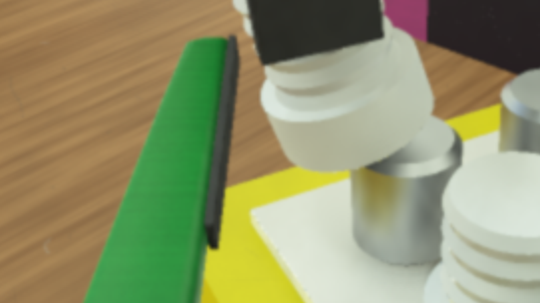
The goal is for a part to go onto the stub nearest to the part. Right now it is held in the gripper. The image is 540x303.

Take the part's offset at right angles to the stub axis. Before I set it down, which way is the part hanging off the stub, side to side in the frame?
Left
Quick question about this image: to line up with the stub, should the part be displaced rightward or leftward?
It should be displaced rightward.
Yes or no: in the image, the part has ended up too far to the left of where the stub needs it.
Yes
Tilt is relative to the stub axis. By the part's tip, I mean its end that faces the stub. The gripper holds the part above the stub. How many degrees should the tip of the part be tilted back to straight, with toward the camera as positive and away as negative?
+3°
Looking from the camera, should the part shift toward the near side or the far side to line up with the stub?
Far side
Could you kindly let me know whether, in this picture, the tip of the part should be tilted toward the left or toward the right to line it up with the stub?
The tip should be tilted toward the left.
